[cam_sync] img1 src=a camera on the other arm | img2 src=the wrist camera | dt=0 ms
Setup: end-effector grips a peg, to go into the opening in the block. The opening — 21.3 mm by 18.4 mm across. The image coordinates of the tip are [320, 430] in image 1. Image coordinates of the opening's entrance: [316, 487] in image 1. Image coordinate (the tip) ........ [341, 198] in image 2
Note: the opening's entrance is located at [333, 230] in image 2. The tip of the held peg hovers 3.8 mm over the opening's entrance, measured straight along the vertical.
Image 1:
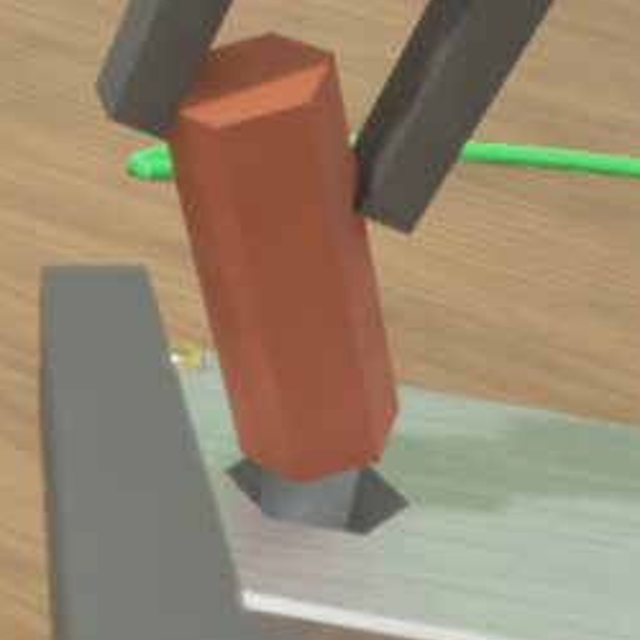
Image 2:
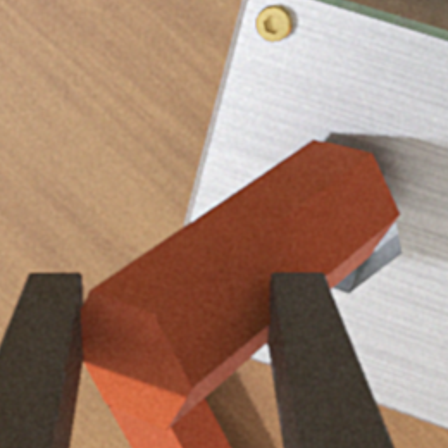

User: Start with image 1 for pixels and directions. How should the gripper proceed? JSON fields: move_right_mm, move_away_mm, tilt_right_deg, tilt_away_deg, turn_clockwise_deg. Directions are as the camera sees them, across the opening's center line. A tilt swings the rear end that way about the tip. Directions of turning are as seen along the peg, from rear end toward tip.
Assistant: {"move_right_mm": 0.9, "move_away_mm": -6.7, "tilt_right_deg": 18, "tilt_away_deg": 15, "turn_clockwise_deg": 14}
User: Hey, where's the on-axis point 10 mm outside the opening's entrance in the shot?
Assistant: [333, 408]
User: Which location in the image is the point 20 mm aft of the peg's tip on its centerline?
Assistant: [290, 290]
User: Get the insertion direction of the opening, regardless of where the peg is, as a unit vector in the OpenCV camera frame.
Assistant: [-0.12, 0.91, 0.41]
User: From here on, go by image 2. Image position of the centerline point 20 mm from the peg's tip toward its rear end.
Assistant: [262, 259]
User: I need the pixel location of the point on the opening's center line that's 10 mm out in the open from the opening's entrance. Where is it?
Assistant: [322, 256]
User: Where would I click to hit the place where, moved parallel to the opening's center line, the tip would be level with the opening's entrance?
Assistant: [345, 189]
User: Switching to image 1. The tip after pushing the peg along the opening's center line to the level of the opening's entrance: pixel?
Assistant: [314, 459]
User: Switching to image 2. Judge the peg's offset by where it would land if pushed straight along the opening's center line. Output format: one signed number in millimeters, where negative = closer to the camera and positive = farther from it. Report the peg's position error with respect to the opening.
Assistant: -6.7
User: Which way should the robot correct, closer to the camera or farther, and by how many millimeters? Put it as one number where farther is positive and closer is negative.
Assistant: +6.7 mm
